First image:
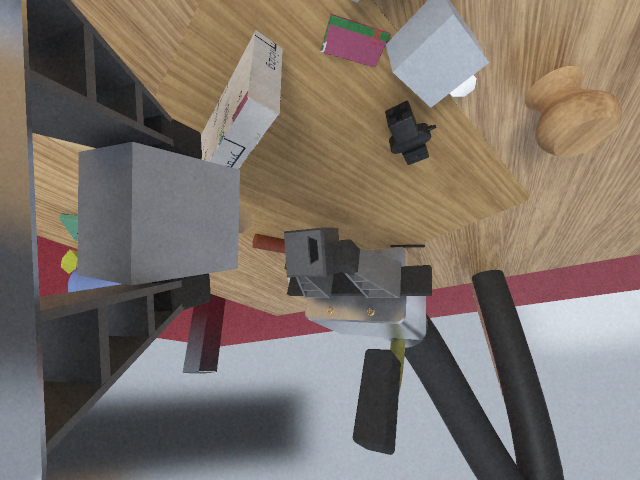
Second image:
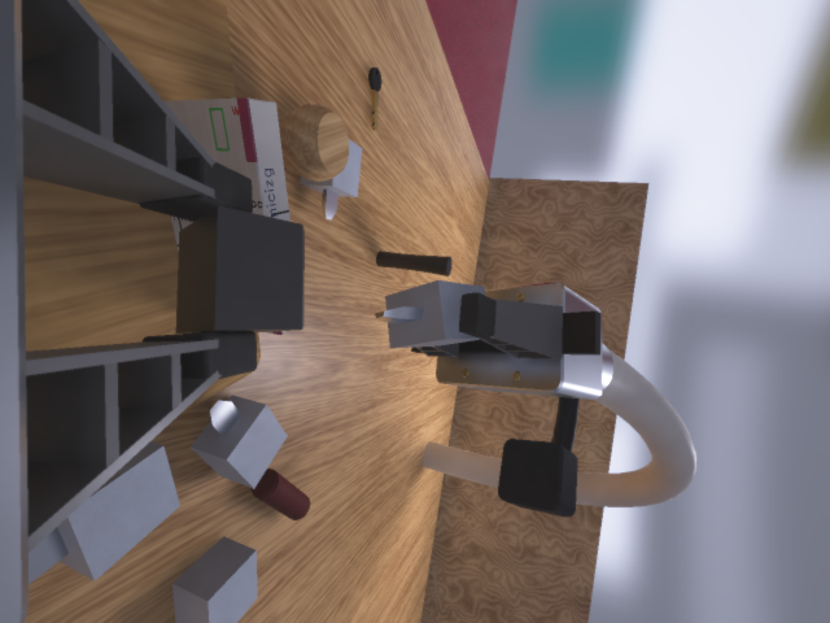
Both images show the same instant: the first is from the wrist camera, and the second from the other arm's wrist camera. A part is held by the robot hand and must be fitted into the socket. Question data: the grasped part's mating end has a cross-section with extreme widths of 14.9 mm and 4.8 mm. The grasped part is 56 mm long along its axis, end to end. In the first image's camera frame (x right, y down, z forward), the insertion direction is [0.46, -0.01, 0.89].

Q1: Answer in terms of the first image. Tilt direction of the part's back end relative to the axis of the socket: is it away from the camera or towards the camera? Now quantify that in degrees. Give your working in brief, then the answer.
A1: If it were straight, the part would be seen about 42° from end-on
It's seen about 42° from end-on
Its back end leans 42 - 42 = 0°
So: 0 deg

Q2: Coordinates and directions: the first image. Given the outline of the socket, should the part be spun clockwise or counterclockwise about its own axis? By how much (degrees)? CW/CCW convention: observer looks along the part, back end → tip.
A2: 7 deg counterclockwise

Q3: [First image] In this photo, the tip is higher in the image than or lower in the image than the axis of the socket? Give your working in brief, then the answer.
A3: Tip at (249, 220), socket at (313, 250)
Gap along the axis ≈ 52.3 mm
Pushed straight in, it lands at (310, 223)
Its miss has a component of 26.9 px up in the image
Scale that way ≈ 1.7 px/mm
Offset = 26.9 / 1.7 = 15.8 mm
So: Higher
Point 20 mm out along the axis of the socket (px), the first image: (294, 252)
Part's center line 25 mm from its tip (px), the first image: (201, 218)
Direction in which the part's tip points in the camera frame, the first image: [0.46, -0.01, 0.89]
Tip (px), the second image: (379, 314)
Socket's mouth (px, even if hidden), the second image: (278, 307)
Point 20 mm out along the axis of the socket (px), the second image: (336, 309)
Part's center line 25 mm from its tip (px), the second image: (420, 316)
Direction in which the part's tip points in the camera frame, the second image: [-0.68, -0.05, -0.73]
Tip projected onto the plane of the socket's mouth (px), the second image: (254, 310)
